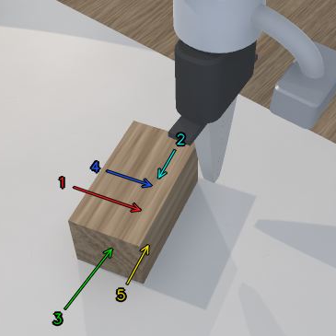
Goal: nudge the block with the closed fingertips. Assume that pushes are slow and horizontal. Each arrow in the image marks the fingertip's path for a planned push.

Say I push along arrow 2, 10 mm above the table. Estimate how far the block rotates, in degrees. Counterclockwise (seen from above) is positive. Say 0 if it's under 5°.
0

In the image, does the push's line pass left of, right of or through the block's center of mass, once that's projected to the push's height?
Through it

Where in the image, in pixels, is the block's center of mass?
[138, 199]

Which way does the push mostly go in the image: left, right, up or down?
down
